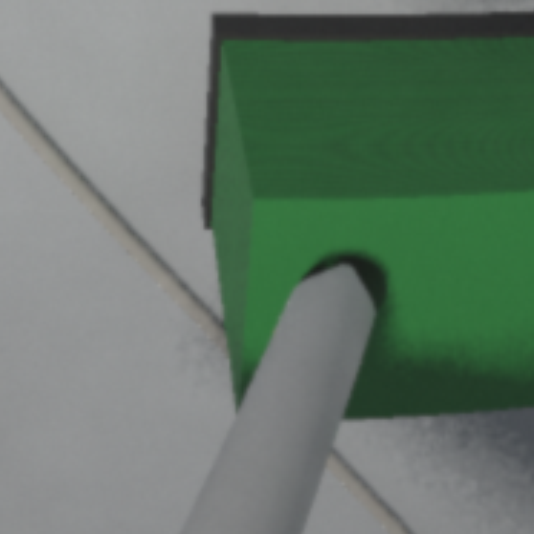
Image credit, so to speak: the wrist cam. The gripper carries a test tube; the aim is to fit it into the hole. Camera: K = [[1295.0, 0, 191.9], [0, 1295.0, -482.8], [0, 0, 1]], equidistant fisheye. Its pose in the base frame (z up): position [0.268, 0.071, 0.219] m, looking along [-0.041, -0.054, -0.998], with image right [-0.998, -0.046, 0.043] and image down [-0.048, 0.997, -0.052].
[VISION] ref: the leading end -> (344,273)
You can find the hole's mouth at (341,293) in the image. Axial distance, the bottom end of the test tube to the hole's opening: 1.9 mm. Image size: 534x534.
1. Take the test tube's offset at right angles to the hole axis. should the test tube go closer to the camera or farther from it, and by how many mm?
farther from the camera, 4.1 mm
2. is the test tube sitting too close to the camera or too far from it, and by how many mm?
too close to the camera, 4.1 mm
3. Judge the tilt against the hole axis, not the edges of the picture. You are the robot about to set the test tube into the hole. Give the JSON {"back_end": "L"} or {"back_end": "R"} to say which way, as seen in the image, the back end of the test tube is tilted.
{"back_end": "L"}
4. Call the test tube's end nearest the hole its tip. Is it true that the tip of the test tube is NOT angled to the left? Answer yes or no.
yes
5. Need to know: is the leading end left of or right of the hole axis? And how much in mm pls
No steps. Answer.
Right, 1.1 mm
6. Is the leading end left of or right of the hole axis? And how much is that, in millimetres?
Right, 1.1 mm
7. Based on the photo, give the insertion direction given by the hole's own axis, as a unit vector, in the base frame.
[0.00, 0.00, -1.00]
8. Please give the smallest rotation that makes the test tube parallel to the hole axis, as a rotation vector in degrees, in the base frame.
[1, -19, 0]
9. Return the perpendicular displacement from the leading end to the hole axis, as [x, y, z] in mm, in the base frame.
[-0.3, 4.3, 0.0]
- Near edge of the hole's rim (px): (330,257)
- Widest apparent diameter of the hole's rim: 92 px
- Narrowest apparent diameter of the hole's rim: 73 px
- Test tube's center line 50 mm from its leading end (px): (248,518)
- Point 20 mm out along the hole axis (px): (367,377)
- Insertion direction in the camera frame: [-0.04, 0.05, 1.00]
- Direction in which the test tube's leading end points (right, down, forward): [0.28, 0.05, 0.96]
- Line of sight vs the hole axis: 33°
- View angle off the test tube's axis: 32°
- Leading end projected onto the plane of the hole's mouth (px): (342,266)
